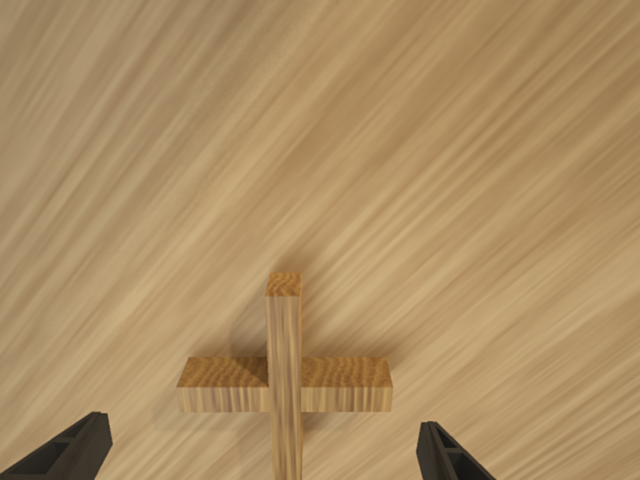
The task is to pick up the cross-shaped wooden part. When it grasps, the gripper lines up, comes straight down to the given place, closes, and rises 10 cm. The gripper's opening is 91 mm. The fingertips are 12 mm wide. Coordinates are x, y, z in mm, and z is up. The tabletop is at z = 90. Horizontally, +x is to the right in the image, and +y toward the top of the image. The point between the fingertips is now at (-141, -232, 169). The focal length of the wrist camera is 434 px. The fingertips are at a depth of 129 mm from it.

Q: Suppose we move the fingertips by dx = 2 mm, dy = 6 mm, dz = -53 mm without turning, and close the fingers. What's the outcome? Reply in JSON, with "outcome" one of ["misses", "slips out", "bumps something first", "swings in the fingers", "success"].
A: {"outcome": "misses"}

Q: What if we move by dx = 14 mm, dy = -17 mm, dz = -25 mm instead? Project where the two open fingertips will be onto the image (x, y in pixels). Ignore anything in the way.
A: (188, 409) and (436, 417)

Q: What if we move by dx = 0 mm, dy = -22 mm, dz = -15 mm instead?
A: (141, 442) and (403, 449)

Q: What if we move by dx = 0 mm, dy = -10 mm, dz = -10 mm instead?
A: (130, 427) and (408, 435)

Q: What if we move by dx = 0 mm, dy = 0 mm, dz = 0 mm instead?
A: (110, 428) and (417, 436)

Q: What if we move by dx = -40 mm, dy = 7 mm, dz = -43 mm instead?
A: (51, 325) and (292, 334)

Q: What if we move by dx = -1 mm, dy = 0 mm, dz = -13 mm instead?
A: (126, 395) and (406, 403)

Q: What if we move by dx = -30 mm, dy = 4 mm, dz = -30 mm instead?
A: (59, 352) and (316, 361)
